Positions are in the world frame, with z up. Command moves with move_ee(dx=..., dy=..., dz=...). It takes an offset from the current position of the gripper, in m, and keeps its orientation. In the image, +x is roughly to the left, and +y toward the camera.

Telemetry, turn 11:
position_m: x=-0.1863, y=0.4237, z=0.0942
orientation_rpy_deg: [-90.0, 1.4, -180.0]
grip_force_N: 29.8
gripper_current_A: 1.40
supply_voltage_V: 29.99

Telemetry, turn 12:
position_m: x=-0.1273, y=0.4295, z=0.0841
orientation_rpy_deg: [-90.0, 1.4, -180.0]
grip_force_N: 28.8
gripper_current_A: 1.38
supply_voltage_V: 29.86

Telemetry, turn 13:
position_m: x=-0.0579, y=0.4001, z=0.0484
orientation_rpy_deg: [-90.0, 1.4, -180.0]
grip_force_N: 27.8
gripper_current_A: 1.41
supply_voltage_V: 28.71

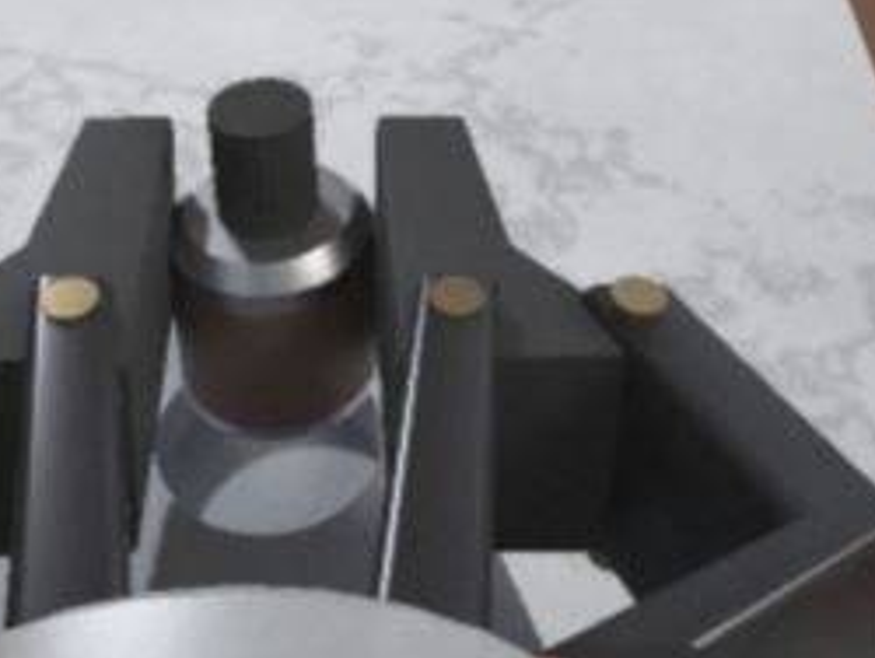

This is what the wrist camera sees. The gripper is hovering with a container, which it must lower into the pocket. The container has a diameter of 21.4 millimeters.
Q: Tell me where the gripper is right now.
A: x=-0.0579, y=0.4001, z=0.0484
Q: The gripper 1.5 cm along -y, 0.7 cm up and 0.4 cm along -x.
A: move_ee(dx=-0.0040, dy=-0.0150, dz=0.0070)
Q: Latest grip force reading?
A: 27.8 N
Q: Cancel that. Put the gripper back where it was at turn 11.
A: move_ee(dx=-0.1284, dy=0.0236, dz=0.0458)
